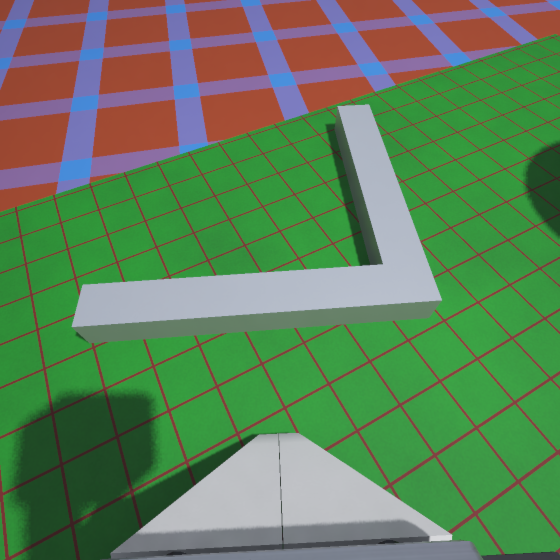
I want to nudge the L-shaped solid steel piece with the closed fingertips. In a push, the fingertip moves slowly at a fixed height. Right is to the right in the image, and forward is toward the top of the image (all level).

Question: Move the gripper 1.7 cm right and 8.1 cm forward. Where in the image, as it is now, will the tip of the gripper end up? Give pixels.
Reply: [318, 231]

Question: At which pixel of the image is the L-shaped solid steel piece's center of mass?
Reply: [316, 241]

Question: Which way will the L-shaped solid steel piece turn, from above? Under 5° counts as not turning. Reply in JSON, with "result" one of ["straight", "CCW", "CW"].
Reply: {"result": "straight"}
